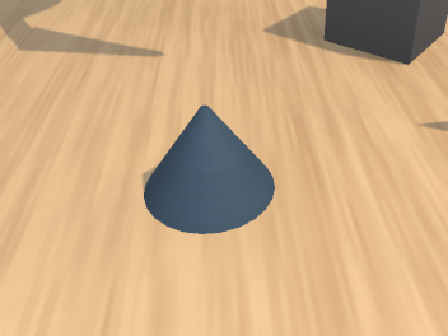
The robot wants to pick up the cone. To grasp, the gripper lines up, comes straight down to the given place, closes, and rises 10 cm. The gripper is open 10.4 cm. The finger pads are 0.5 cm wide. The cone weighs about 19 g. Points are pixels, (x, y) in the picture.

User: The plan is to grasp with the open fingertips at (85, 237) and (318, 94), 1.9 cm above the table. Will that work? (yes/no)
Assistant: no
